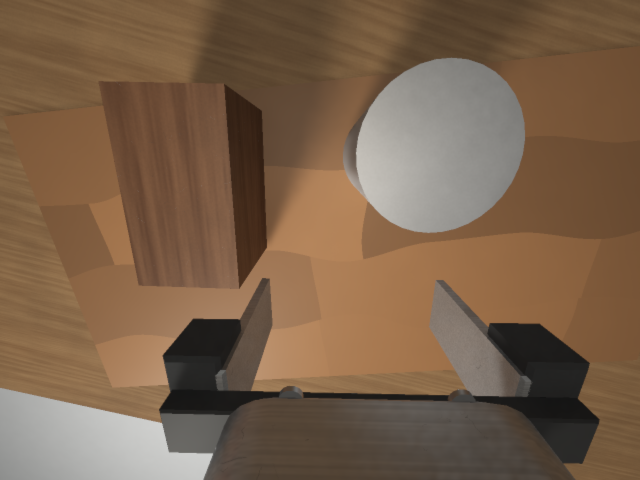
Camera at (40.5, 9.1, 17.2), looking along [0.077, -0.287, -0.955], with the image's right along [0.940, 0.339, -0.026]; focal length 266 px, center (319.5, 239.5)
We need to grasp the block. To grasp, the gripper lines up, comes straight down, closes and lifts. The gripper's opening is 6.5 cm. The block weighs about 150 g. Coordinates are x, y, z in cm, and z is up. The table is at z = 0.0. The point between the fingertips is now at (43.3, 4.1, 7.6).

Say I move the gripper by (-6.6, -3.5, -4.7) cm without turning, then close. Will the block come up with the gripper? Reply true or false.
true

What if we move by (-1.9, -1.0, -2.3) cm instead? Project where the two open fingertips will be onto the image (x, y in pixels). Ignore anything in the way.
(238, 281) and (369, 283)

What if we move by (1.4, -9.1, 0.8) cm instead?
(242, 475) and (377, 479)
